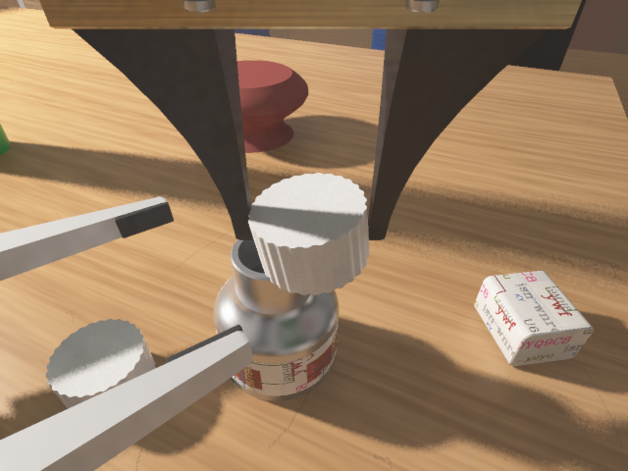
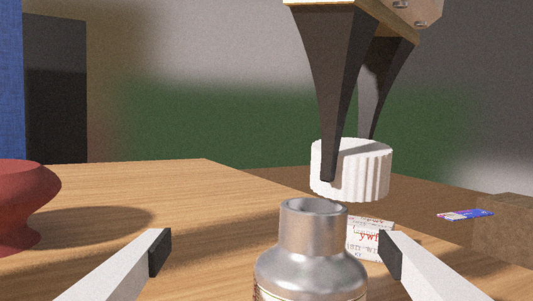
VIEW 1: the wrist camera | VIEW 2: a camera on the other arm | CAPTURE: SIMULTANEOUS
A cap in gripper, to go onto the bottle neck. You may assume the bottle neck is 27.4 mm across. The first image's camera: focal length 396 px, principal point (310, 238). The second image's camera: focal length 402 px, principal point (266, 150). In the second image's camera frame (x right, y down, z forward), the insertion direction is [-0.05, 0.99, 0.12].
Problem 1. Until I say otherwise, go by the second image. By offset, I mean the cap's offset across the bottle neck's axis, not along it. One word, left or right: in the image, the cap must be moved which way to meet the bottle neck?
left
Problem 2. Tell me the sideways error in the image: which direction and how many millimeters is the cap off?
Right, 14 mm
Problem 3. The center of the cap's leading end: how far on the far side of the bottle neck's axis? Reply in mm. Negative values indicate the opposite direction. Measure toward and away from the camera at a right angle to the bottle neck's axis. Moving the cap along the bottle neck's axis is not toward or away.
10
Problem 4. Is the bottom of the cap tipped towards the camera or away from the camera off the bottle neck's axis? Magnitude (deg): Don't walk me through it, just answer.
away, 9 degrees
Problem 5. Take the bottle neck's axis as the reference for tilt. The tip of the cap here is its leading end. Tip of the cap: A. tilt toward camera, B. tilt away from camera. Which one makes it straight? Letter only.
A
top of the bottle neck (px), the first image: (272, 249)
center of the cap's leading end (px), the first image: (315, 253)
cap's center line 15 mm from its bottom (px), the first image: (308, 214)
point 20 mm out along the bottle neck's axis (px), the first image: (268, 198)
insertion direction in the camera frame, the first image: [0.00, 0.77, 0.64]
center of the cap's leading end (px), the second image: (348, 187)
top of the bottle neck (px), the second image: (314, 205)
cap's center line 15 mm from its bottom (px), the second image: (351, 153)
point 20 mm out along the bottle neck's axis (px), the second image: (317, 156)
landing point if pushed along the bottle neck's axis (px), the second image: (347, 202)
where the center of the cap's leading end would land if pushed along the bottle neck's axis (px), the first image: (315, 268)
